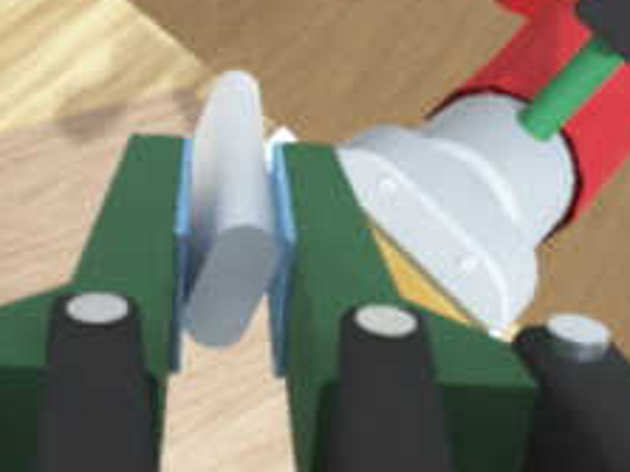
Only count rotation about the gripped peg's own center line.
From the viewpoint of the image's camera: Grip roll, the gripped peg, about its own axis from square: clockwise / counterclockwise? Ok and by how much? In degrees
Clockwise, 19°
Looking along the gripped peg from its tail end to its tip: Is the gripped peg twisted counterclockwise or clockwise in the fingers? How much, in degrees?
Clockwise, 19°
